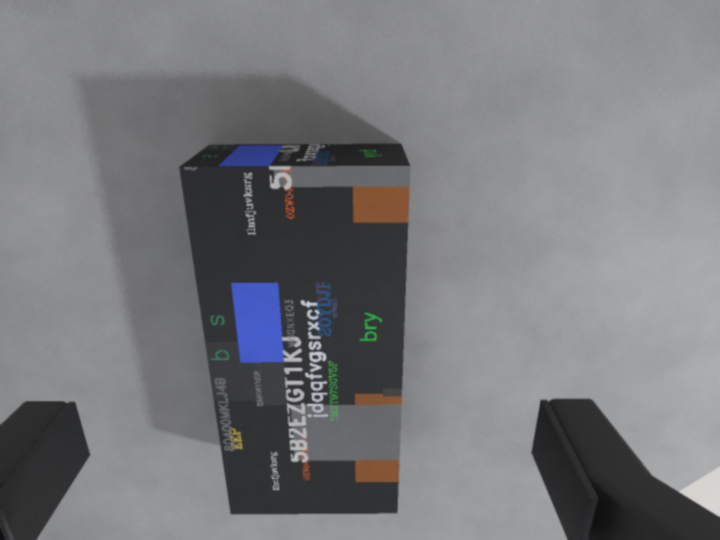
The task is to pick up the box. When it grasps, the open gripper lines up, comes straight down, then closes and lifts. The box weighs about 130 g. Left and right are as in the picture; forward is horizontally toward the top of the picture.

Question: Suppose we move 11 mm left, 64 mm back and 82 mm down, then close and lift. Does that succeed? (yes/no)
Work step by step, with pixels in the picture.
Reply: Open fingertips: (191, 411) and (422, 410)
Their height above the table: 49 mm
Way in: clear.
Between the pads: nothing. They close 9 mm short of it.
Answer: no
